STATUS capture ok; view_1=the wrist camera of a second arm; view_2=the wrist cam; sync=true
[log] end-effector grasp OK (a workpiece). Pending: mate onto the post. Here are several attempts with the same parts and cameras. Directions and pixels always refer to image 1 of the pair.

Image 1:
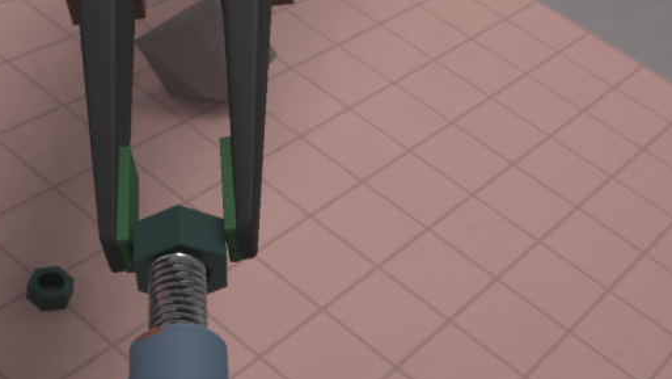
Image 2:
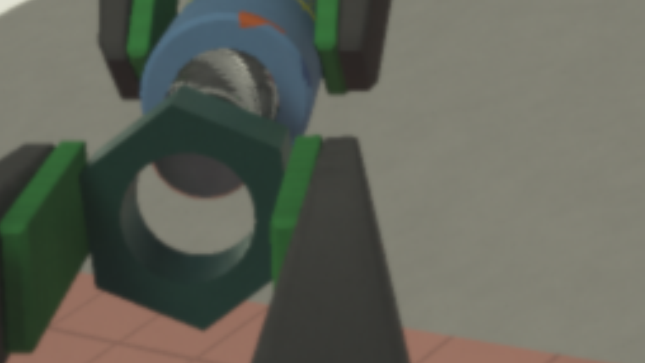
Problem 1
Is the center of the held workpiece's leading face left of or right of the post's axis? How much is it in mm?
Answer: Right, 1 mm
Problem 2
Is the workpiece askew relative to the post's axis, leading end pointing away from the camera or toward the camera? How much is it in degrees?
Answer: Away, 2 degrees
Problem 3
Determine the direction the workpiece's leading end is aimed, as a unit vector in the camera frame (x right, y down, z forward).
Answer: [0.10, 0.83, -0.55]

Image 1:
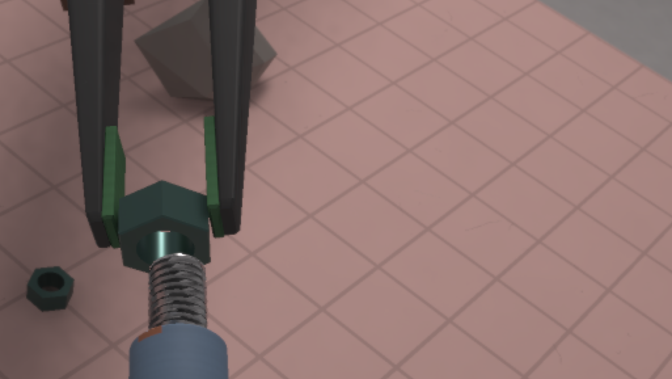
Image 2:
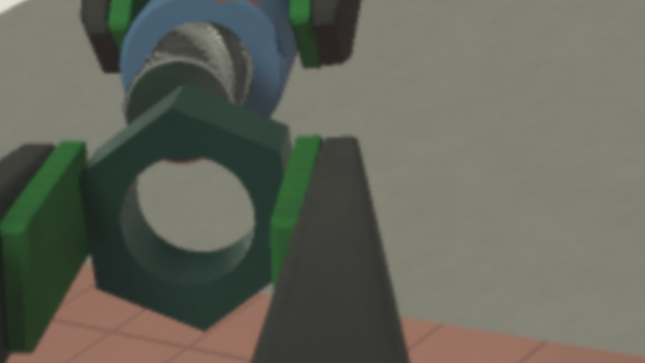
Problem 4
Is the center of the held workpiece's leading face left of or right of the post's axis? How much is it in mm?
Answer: Left, 2 mm
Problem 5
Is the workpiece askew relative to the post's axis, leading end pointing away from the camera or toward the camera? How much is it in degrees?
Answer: 0 degrees
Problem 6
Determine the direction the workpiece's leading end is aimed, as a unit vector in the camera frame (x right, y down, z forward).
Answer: [0.09, 0.80, -0.59]

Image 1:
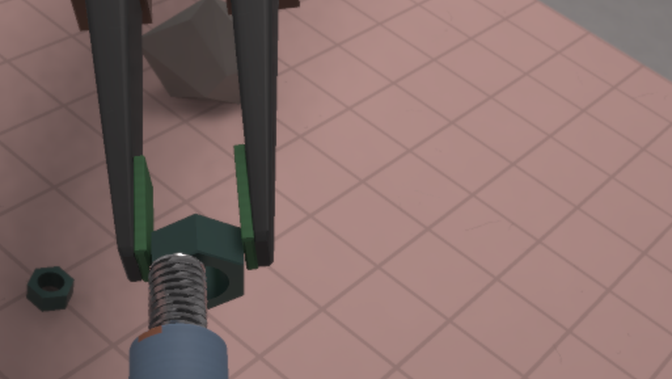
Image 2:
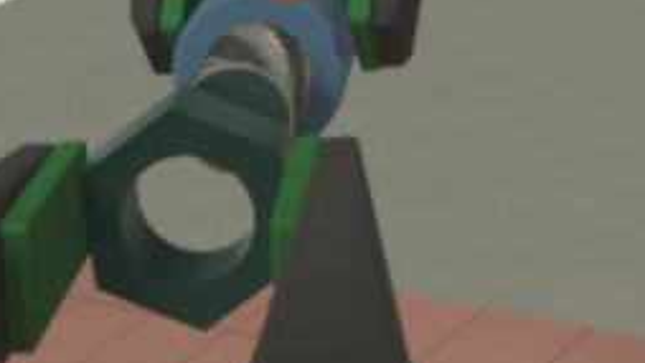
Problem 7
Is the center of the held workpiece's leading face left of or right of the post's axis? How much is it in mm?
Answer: Right, 4 mm
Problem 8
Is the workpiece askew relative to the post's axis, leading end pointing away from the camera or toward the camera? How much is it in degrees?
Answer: Away, 1 degree
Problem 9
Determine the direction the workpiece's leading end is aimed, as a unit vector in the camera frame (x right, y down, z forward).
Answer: [0.11, 0.81, -0.58]

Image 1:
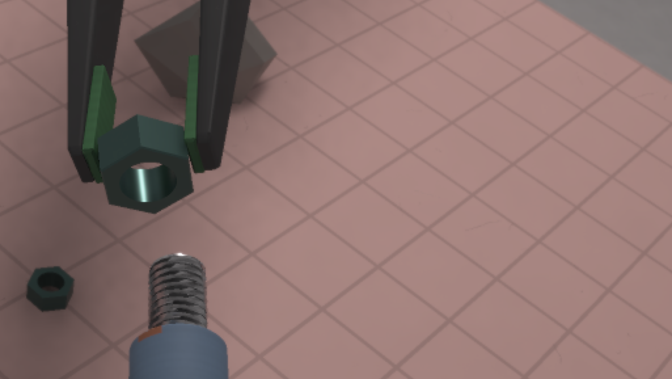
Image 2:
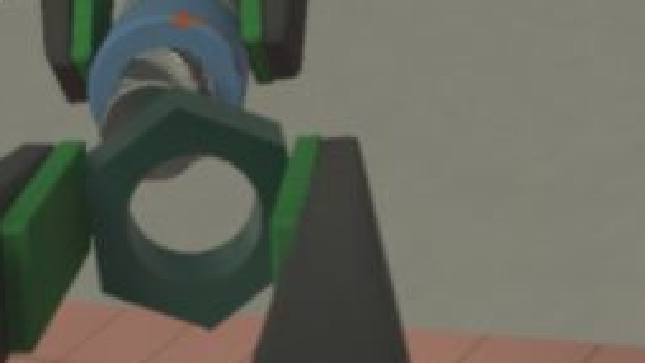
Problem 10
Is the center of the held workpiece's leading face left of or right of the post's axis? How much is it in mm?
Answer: Left, 5 mm
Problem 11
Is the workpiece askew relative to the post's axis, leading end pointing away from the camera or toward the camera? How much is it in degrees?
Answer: Toward, 1 degree
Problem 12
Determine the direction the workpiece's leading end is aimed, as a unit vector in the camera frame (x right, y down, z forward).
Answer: [0.19, 0.79, -0.58]

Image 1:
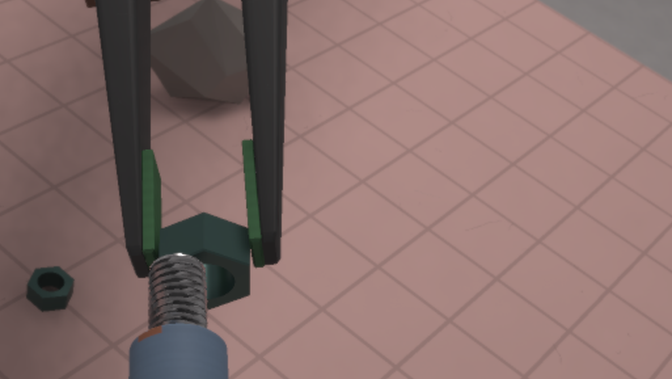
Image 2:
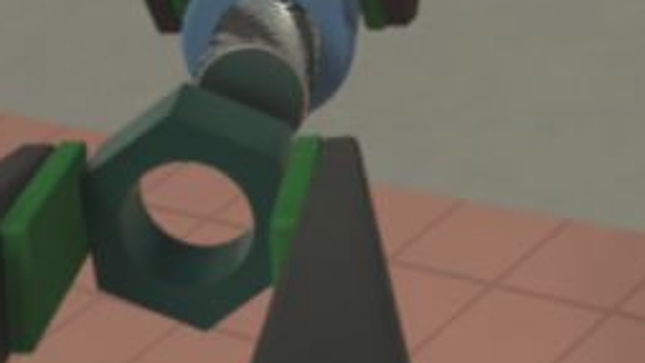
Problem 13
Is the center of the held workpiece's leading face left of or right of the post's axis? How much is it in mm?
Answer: Right, 5 mm
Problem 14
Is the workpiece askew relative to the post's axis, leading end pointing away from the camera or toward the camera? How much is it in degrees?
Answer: 0 degrees
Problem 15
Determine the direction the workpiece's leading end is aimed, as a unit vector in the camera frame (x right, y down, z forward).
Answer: [0.06, 0.81, -0.59]

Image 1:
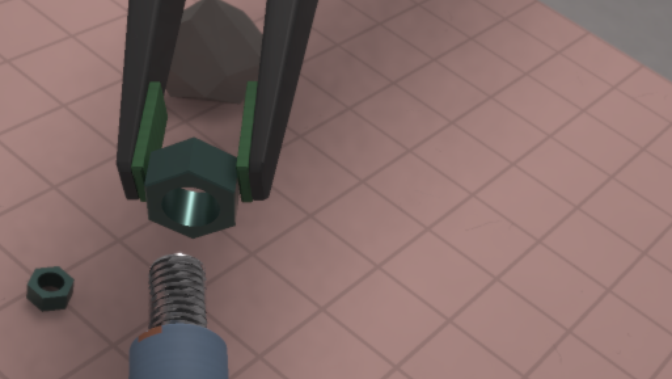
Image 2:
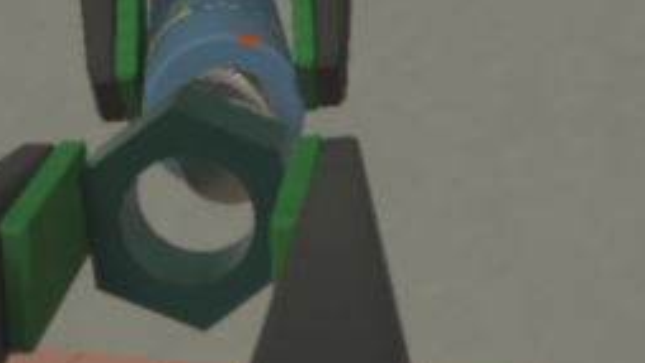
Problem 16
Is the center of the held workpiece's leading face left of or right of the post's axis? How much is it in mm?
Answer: Right, 3 mm
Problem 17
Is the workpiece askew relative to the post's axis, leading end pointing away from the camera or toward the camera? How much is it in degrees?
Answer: 0 degrees
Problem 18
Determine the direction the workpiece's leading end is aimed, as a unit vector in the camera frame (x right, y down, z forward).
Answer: [-0.05, 0.80, -0.60]
